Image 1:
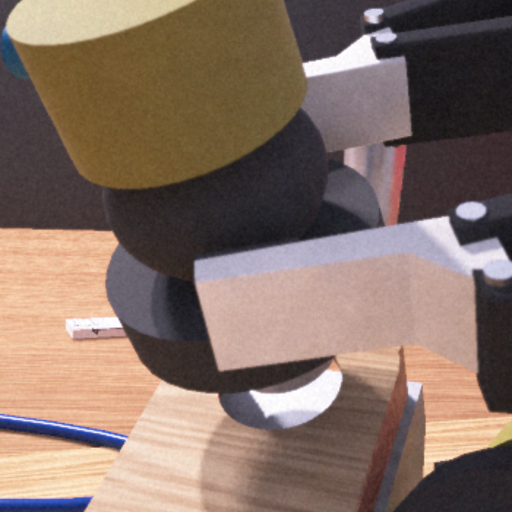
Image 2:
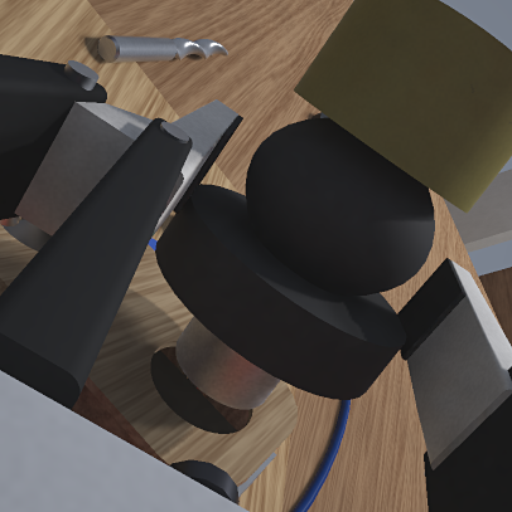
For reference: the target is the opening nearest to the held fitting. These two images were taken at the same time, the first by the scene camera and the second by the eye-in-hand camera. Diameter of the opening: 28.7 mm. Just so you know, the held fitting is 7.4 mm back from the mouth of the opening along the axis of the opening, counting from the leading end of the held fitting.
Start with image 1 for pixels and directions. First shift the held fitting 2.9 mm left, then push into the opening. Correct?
No. Tilt the held fitting's rear end 7 deg right, pivoting on its tip. Then make that move, and push it straight in.
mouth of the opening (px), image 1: (278, 381)
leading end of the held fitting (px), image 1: (285, 353)
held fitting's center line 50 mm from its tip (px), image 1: (213, 173)
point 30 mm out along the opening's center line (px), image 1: (255, 280)
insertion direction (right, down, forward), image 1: [0.17, 0.81, 0.56]
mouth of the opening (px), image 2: (203, 384)
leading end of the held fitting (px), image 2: (219, 371)
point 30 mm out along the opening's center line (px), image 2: (271, 295)
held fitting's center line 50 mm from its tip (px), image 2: (342, 201)
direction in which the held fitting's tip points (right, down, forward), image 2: [-0.57, 0.80, 0.18]
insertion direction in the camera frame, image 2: [-0.57, 0.77, 0.30]
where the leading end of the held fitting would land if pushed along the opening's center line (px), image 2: (203, 392)
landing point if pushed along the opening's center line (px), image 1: (290, 376)
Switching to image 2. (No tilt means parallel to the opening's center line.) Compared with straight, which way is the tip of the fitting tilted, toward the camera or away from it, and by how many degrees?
Toward the camera, 7°
